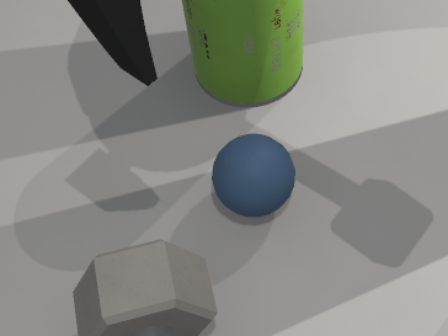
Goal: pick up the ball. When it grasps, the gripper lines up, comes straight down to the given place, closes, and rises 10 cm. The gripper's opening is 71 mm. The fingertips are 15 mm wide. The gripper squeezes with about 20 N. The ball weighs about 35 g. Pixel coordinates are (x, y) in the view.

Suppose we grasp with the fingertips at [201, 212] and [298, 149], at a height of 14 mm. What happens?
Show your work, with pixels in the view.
Way in: clear.
The fingers overlap it by 34 mm from their tips.
Width at the pads: 47 mm
Once gripped, the pads press on it head-on.
Weight: about 35 g
Center of mass: [253, 175], 3 mm horizontally from the middle of where it's gripped
The pads can hold that.
Answer: It's held firmly, and lifts cleanly.
